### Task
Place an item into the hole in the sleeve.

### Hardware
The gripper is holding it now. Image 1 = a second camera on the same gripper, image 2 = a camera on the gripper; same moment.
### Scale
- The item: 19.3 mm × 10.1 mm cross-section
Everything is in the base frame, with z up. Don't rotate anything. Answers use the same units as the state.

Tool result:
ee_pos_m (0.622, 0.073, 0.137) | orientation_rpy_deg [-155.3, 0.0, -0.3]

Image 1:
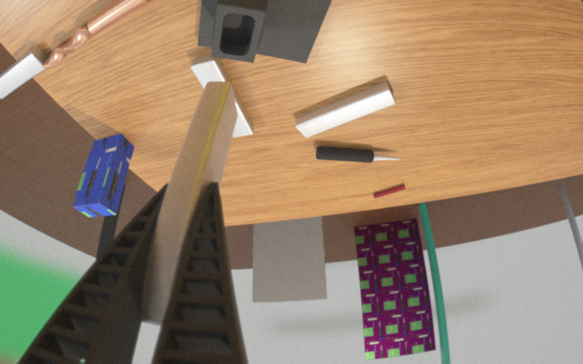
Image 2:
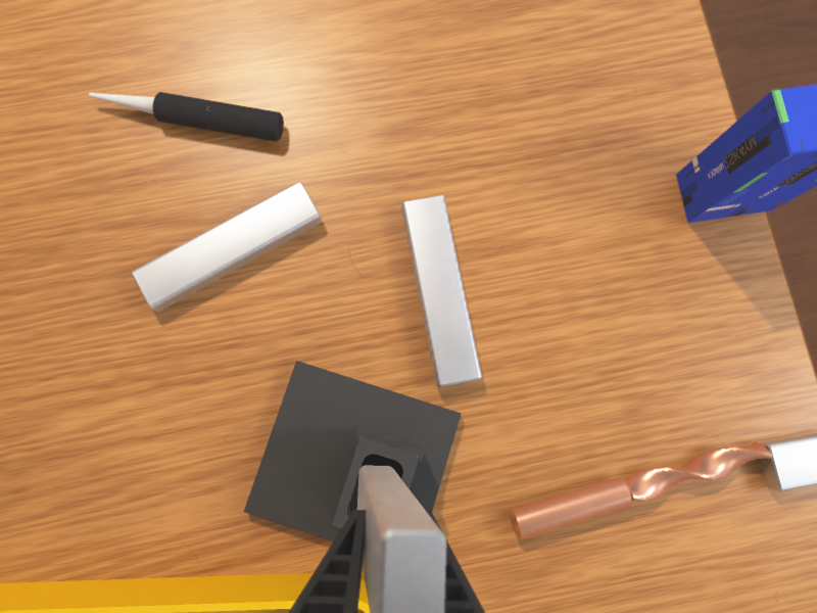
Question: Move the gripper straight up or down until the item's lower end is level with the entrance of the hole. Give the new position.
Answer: (0.622, 0.073, 0.094)
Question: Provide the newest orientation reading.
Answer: [-155.3, 0.0, -0.3]
